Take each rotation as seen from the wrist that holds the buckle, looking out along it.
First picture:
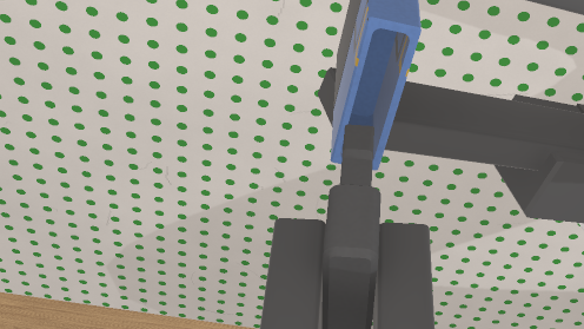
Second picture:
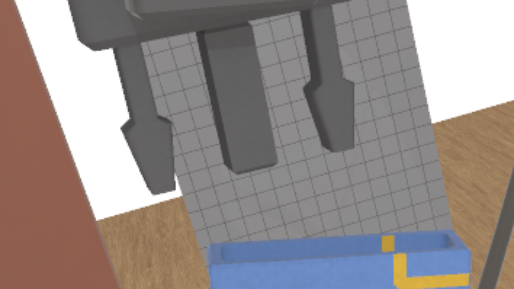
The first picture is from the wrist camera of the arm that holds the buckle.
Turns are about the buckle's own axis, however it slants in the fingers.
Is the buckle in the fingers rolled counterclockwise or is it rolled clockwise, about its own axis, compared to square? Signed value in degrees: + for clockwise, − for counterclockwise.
0.5
